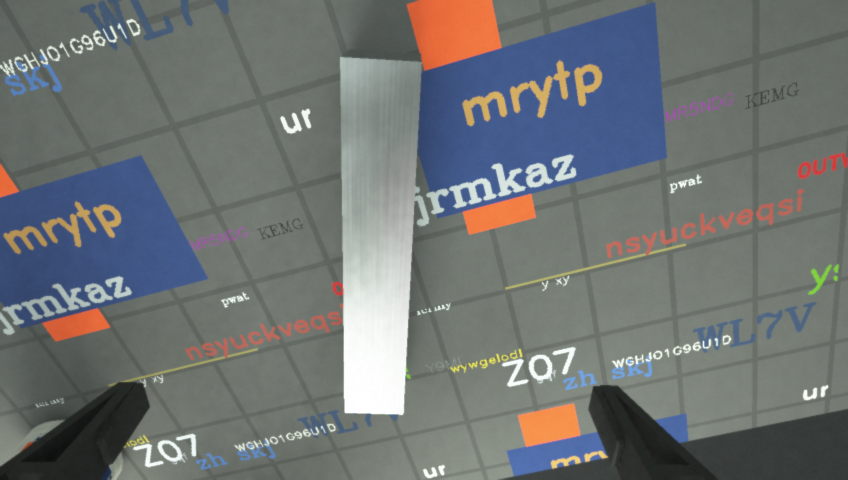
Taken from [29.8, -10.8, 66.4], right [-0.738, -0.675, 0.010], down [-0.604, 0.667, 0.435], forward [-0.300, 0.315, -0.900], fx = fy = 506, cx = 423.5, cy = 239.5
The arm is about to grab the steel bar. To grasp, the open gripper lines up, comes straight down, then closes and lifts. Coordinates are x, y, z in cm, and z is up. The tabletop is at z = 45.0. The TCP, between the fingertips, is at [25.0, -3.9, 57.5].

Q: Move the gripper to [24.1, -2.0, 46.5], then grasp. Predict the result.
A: It's held firmly, and lifts cleanly.

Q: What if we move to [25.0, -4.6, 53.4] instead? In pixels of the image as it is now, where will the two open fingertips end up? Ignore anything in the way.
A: [224, 285] and [565, 288]

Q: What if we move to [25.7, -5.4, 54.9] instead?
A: [199, 279] and [586, 283]

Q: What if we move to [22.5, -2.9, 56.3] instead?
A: [232, 430] and [605, 432]

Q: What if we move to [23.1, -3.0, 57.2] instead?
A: [203, 446] and [608, 448]

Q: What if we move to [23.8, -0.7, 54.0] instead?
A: [184, 393] and [503, 395]

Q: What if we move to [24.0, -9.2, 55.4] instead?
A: [338, 226] and [762, 231]

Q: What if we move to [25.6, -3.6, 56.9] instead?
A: [128, 371] and [555, 374]

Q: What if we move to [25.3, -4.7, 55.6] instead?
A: [186, 318] and [582, 322]
